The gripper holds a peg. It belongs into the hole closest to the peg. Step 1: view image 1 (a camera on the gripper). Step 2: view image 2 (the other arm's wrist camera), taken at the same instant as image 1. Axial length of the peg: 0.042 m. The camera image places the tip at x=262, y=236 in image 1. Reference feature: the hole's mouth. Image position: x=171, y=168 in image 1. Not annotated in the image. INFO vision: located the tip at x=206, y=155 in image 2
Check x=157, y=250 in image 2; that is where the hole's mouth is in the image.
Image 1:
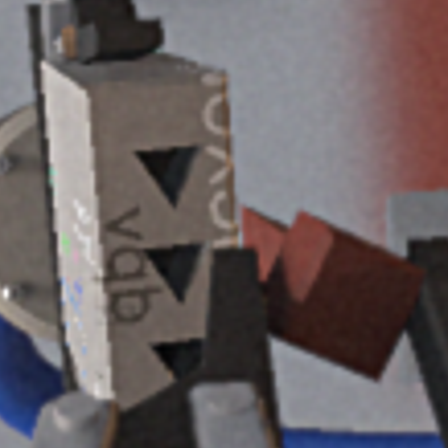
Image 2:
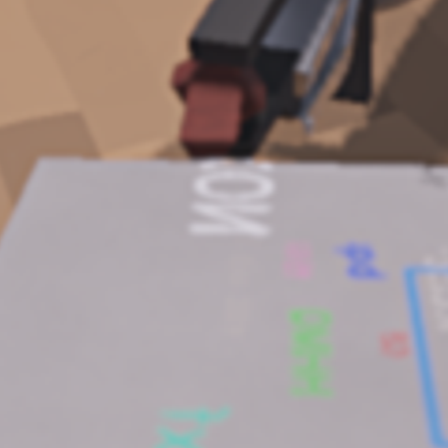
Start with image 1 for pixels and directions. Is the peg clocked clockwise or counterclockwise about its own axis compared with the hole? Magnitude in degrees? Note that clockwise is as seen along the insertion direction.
30 degrees clockwise
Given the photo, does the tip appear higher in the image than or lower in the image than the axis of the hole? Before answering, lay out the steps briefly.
Tip at x=262, y=236, hole at x=171, y=168
Gap along the axis ≈ 45.3 mm
Pushed straight in, it lands at x=198, y=187
Its miss has a component of 20.1 px toward the bottom of the picture
Scale that way ≈ 5.35 px/mm
Offset = 20.1 / 5.35 = 3.8 mm
Answer: Lower
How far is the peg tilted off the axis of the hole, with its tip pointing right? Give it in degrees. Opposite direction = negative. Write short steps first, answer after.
Tip at x=262, y=236
30 mm back along its center line: x=323, y=283
If it were straight, that would be at x=323, y=283
The difference has a component of 0.0 px right
At about 7.53 px/mm, that's 0.0 / 7.53 = 0.0 mm
Its back end leans asin(0.0 / 30) = 0° that way
Answer: 0
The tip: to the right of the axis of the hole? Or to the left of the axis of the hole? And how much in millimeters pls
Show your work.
Tip at x=262, y=236, hole at x=171, y=168
Gap along the axis ≈ 45.3 mm
Pushed straight in, it lands at x=198, y=187
Its miss has a component of 26.9 px right
Scale that way ≈ 5.36 px/mm
Offset = 26.9 / 5.36 = 5.0 mm
Answer: 5.0 mm right
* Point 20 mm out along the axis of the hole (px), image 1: x=194, y=186
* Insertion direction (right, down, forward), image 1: [-0.24, -0.12, 0.96]
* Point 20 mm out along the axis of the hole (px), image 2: x=170, y=191
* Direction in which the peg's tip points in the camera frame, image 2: [-0.12, 0.41, -0.90]
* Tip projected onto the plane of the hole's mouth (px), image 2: x=184, y=278
